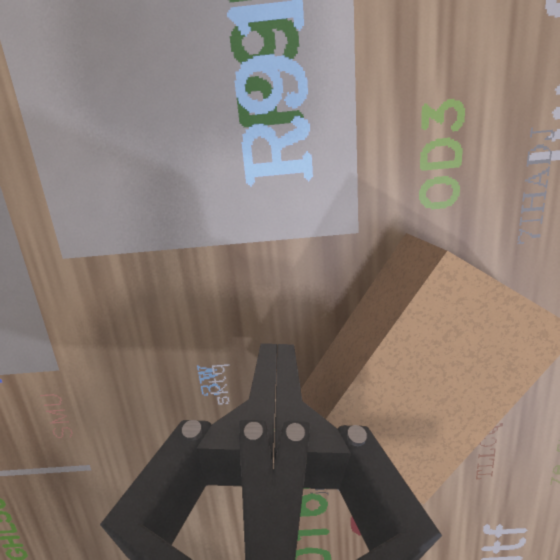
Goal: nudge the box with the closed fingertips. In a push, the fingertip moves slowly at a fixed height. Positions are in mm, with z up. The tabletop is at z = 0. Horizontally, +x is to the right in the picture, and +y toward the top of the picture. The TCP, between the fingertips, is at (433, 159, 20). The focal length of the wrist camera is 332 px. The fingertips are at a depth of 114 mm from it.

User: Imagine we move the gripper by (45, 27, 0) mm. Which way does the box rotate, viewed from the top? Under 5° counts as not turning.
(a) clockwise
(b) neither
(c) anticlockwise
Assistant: a
